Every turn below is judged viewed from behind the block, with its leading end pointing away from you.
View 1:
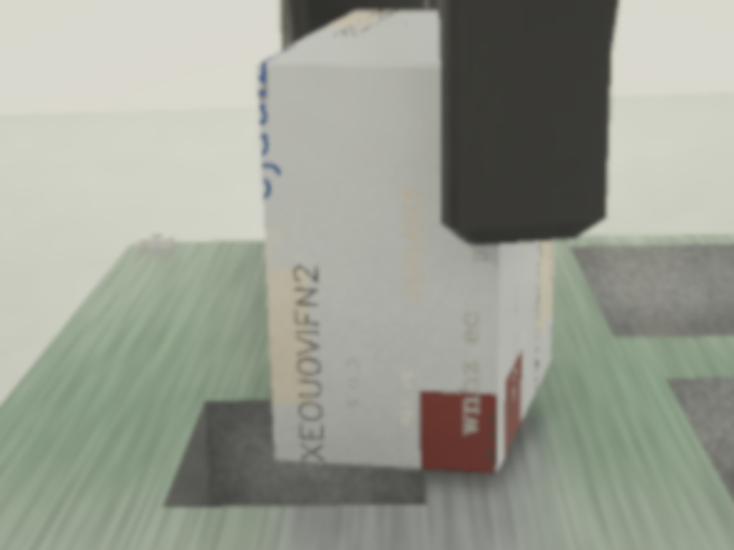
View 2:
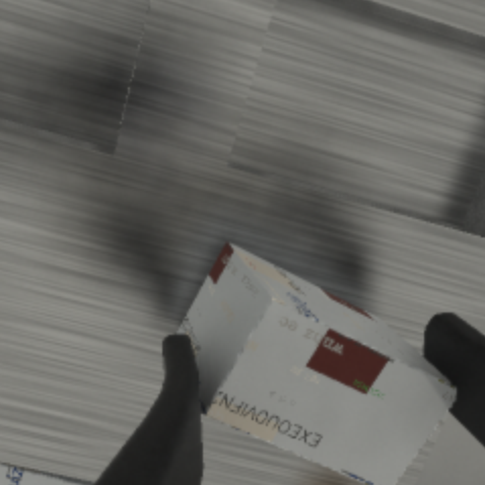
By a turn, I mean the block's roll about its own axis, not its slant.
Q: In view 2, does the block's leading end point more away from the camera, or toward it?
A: away
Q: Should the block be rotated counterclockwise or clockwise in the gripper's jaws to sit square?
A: counterclockwise
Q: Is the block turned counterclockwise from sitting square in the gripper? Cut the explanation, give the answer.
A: no
